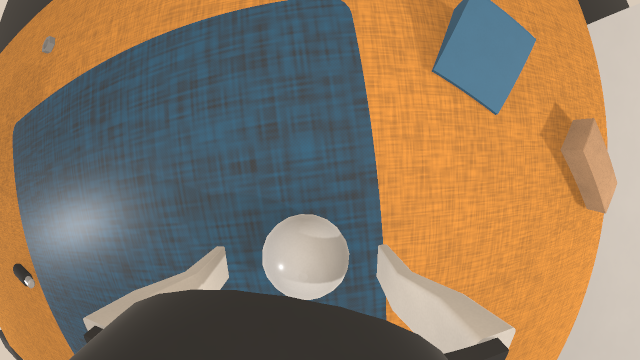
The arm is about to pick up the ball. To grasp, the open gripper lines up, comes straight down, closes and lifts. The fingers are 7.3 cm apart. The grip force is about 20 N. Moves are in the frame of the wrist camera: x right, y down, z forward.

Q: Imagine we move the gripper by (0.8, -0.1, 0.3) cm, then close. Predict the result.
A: It's held firmly, and lifts cleanly.
